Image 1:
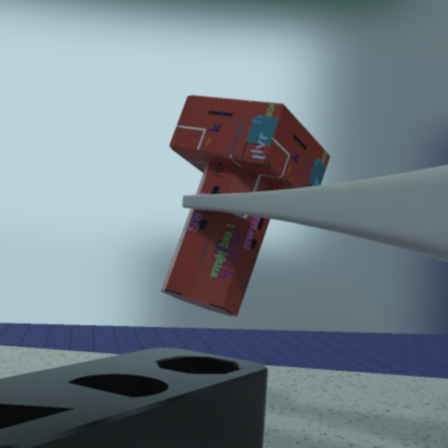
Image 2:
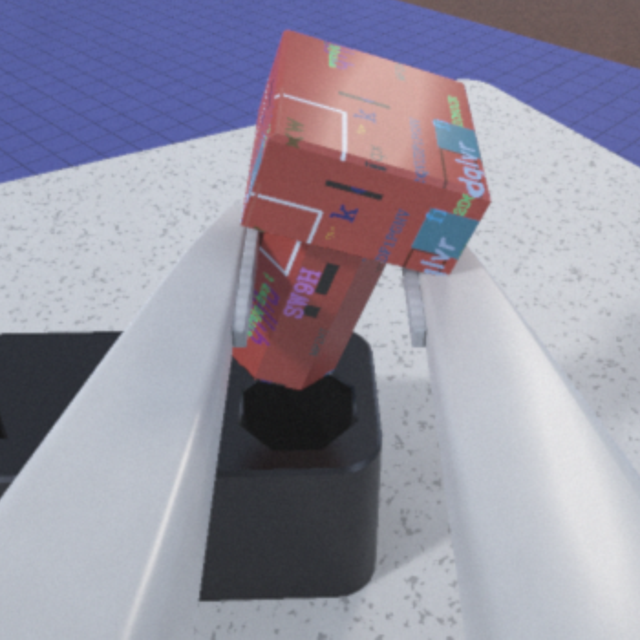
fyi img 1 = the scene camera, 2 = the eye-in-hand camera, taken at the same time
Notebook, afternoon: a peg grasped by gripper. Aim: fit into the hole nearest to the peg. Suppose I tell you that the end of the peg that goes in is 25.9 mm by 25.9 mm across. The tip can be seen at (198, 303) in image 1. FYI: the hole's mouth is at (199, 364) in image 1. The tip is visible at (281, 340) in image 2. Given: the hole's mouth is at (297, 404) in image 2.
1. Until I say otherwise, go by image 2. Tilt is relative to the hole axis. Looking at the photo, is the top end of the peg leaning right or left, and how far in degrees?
Right, 17°
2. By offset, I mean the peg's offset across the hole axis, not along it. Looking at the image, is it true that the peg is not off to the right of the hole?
Yes
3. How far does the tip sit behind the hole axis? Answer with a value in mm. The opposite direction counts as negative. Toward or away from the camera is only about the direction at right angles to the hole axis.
-0.5
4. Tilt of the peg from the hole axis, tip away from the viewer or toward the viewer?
away
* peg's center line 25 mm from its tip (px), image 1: (222, 235)
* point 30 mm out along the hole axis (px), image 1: (204, 278)
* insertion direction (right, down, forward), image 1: [-0.06, 1.00, 0.05]
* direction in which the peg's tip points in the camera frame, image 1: [-0.32, 0.93, -0.16]
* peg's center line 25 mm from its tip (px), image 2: (313, 265)
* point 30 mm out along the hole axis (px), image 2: (295, 309)
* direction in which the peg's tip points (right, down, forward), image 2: [-0.31, 0.75, 0.59]
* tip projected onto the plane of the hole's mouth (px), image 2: (283, 406)
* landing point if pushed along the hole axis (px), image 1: (194, 366)
